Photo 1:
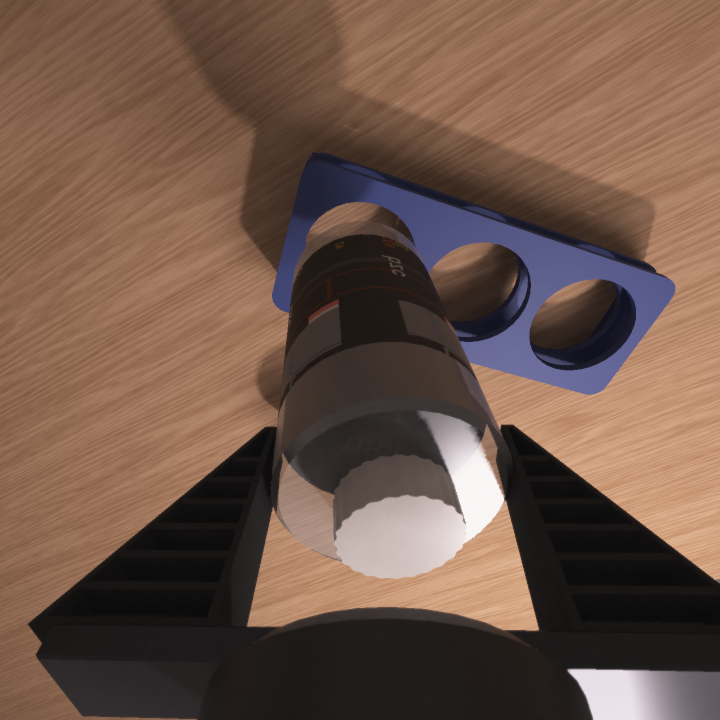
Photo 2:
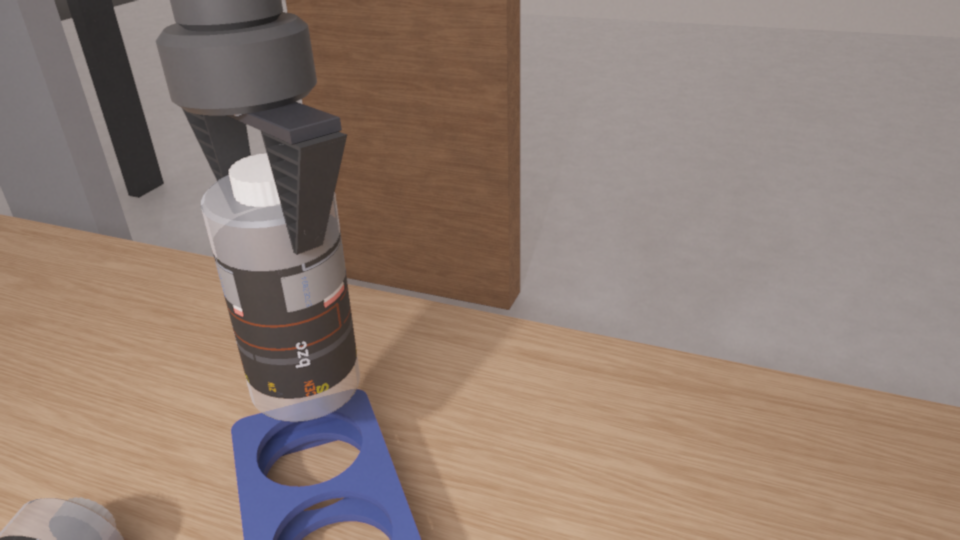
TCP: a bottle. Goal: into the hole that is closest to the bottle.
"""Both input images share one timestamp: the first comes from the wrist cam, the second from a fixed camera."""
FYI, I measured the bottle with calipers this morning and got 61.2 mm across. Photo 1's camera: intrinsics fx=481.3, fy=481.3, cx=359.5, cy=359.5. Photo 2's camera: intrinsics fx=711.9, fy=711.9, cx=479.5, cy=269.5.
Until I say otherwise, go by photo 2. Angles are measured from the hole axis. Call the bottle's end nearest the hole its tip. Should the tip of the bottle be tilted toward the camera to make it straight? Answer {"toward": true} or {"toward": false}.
{"toward": true}
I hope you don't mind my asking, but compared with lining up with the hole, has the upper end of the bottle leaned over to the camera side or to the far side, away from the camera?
Camera side
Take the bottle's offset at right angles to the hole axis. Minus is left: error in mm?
5 mm
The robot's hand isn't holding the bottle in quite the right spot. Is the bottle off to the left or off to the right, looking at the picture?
It's off to the right.
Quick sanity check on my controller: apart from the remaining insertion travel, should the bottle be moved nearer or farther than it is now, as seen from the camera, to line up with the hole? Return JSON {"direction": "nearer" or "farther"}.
{"direction": "nearer"}
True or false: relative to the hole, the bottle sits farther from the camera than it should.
True
